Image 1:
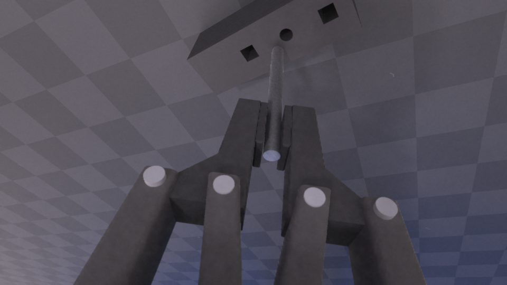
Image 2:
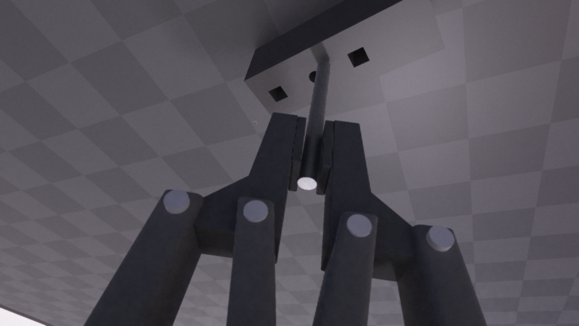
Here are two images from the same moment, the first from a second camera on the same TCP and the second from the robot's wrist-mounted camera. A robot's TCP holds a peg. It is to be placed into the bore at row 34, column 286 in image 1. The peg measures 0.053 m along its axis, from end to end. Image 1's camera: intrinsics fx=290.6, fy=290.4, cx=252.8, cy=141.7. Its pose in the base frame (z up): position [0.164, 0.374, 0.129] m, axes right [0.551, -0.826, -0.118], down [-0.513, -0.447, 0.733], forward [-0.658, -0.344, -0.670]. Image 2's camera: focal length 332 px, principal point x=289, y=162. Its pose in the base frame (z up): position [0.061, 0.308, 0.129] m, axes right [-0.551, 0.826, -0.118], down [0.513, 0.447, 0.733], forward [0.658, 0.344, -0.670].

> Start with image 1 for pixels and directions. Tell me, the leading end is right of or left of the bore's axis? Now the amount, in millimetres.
Left, 2.5 mm
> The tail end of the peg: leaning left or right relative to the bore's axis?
Right
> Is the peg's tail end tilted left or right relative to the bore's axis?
Right
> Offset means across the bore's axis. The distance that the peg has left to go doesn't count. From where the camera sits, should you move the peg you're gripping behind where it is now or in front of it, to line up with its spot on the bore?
In front
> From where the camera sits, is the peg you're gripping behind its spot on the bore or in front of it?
Behind
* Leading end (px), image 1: x=277, y=51
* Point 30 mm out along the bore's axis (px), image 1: x=282, y=82
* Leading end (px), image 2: x=324, y=66
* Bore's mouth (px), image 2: x=315, y=76
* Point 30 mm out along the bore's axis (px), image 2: x=309, y=132
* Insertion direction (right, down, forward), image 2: [0.12, -0.73, 0.67]
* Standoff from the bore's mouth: 2.2 mm
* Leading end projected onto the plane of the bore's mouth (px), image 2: x=324, y=63
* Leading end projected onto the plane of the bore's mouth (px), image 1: x=278, y=48
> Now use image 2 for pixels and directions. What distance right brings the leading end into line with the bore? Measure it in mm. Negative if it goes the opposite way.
-2.5
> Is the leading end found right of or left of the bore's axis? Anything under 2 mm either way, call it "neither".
Right
